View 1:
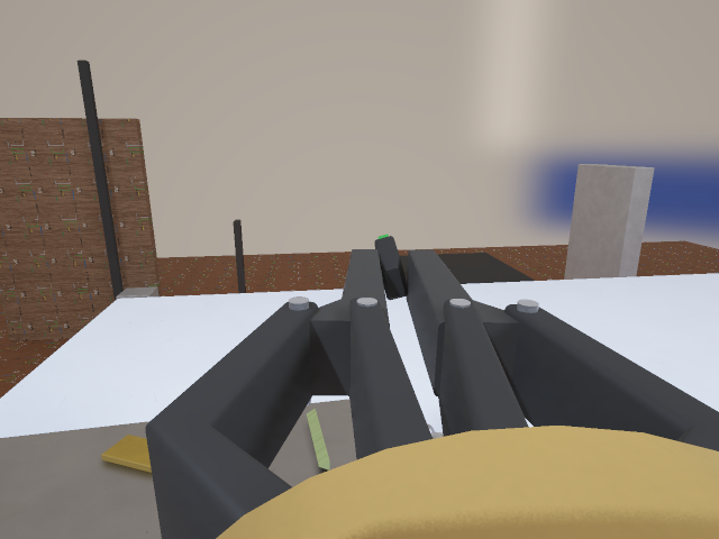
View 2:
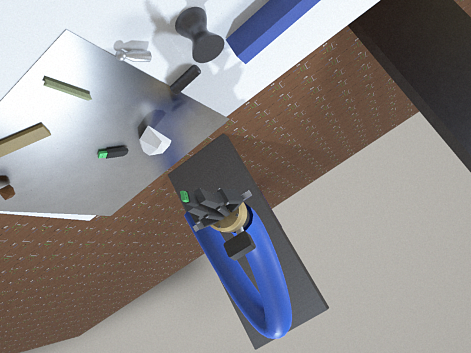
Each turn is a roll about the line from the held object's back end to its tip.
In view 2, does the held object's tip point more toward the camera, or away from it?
toward

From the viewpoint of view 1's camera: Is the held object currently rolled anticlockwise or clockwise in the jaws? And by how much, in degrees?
anticlockwise, 16°

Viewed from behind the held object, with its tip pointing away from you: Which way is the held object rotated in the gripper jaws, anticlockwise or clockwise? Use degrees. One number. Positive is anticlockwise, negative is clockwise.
16
